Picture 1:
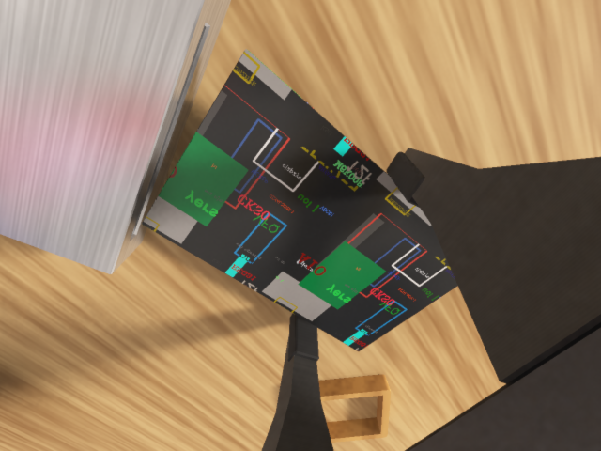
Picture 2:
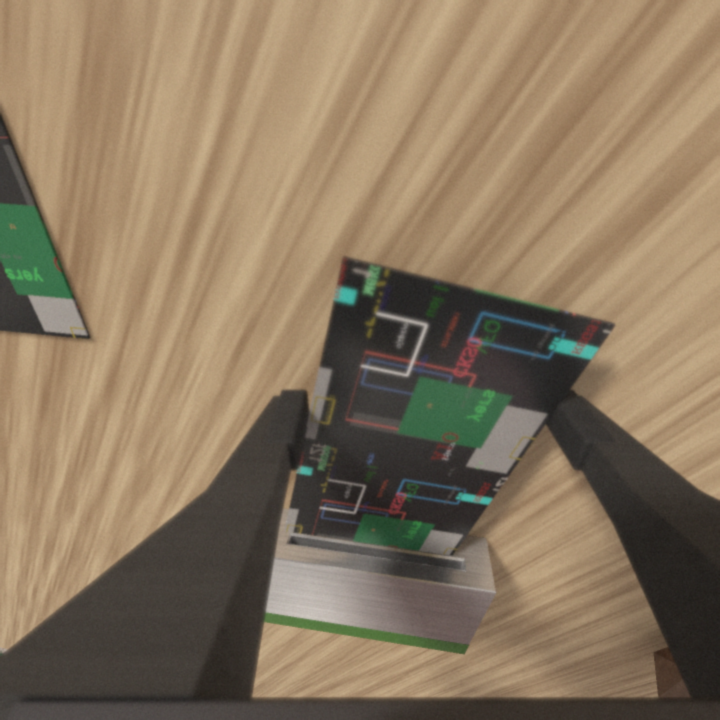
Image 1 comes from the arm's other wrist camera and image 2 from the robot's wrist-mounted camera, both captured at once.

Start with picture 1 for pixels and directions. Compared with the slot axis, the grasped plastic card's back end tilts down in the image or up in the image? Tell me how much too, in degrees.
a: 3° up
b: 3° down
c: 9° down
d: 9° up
c
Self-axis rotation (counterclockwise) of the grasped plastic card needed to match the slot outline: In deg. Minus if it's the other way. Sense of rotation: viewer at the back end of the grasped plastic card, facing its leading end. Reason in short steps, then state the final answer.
Across its leading end, its midline runs from x=143, y=219 to x=242, y=54
Matched to the slot, that would run from x=138, y=224 to x=244, y=55
So it's rolled about 6° counterclockwise
Answer: -6
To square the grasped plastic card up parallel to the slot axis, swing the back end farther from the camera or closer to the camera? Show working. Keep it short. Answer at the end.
If it were straight, the grasped plastic card would be seen about 79° from end-on
It's seen about 81° from end-on
Its back end leans 81 - 79 = 2° farther from the camera, so its leading end points closer to the camera
Answer: Closer
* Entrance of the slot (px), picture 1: x=164, y=147
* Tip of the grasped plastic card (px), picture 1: x=185, y=149
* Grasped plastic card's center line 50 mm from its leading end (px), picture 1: x=336, y=256
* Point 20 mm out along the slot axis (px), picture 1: x=240, y=185
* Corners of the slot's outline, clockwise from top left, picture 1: x=205, y=25, x=208, y=28, x=135, y=234, x=130, y=239
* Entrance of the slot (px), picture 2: x=375, y=551
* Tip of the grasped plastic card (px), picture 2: x=370, y=542
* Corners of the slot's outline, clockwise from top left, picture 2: x=290, y=534, x=463, y=560, x=464, y=569, x=288, y=542
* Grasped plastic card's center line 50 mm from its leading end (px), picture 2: x=422, y=429
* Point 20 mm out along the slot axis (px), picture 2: x=382, y=512
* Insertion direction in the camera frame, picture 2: [-0.08, 0.84, 0.54]
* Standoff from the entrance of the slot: 4.6 mm
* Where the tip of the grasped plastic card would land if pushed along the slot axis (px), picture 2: x=369, y=551
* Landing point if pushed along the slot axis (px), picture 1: x=166, y=140
